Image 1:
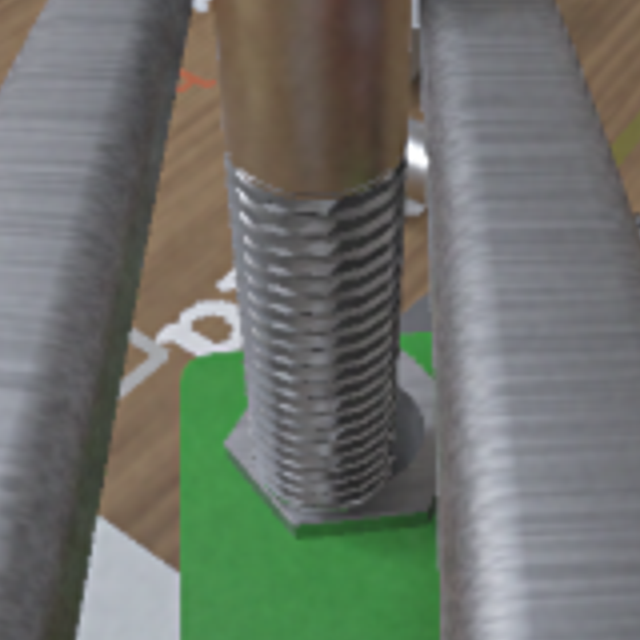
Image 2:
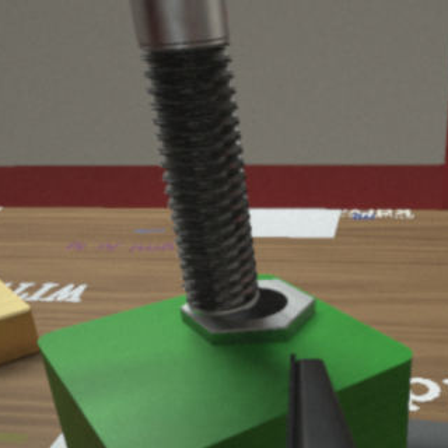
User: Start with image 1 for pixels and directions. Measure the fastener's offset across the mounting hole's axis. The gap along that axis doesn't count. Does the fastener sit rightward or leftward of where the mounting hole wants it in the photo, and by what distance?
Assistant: Leftward, 4 mm
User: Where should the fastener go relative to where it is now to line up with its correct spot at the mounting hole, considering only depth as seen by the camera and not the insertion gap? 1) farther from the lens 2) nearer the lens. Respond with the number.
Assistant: 1
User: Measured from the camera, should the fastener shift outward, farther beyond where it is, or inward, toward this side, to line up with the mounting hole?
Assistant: Outward
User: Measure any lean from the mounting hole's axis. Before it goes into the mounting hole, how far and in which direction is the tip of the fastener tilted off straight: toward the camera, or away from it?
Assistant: 4° away from the camera
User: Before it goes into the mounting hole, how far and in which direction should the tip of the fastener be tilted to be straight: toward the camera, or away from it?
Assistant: 4° toward the camera
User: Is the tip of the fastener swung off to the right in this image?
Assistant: No.
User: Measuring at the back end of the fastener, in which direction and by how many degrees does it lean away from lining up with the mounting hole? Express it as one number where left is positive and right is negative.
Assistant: -2°
